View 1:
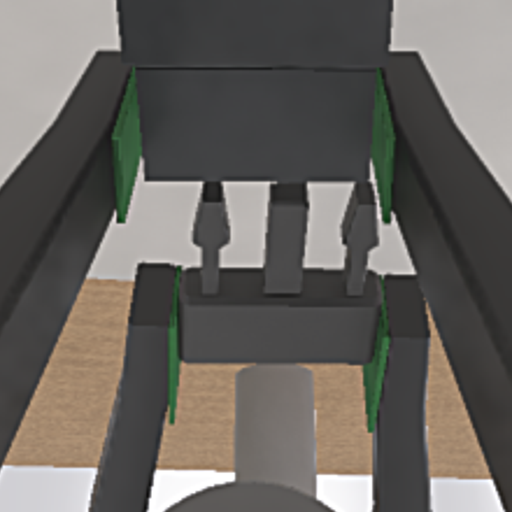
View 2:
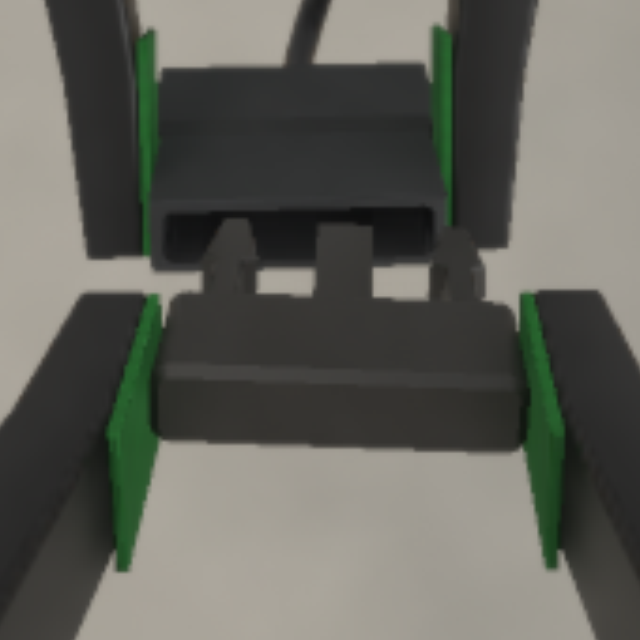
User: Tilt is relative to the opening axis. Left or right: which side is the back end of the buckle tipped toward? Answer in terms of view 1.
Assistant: Left

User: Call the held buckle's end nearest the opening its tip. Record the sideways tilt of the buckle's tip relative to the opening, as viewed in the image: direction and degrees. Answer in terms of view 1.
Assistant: Right, 3°

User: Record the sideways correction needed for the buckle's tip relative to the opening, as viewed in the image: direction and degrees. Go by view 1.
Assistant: Left, 3°

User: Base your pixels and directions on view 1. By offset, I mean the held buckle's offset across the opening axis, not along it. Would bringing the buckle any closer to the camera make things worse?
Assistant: Yes

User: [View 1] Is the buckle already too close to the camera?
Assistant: Yes

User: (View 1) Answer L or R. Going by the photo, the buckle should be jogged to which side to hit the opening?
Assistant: L
